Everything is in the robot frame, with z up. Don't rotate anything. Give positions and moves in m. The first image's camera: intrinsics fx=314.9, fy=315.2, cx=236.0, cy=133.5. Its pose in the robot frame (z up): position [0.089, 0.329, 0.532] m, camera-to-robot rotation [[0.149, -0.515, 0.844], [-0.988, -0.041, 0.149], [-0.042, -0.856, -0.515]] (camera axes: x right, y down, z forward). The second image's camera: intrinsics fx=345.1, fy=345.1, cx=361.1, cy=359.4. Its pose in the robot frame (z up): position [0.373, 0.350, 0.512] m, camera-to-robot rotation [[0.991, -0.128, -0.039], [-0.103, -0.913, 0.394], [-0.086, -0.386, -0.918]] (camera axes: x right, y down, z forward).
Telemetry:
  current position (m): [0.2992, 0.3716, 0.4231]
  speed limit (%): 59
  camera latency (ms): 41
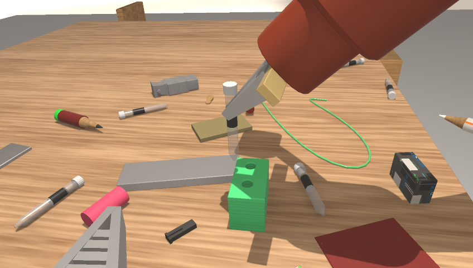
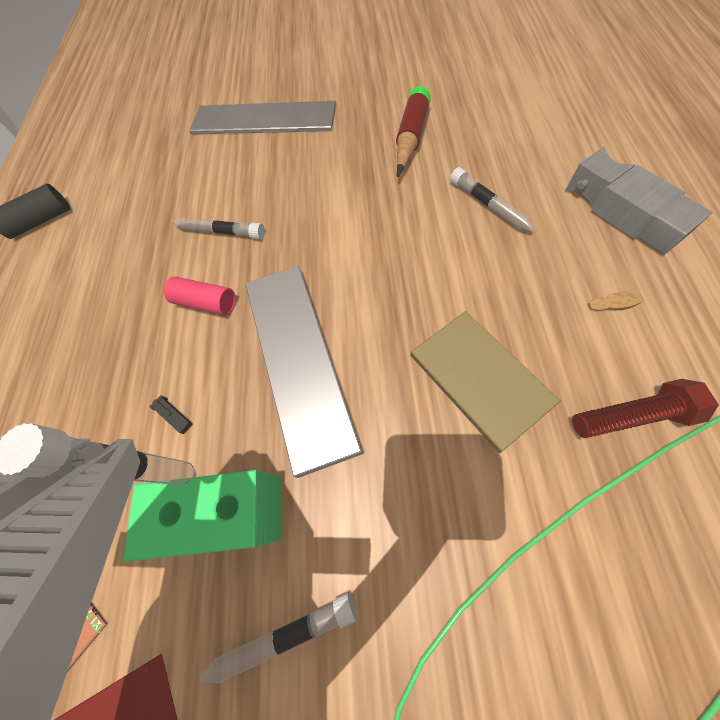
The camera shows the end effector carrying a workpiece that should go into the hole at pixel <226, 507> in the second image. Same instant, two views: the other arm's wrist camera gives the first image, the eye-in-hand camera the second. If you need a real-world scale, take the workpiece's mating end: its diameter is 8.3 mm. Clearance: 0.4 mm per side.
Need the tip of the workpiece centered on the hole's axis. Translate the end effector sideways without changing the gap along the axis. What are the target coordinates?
[0.3075, 0.3591, 0.4231]
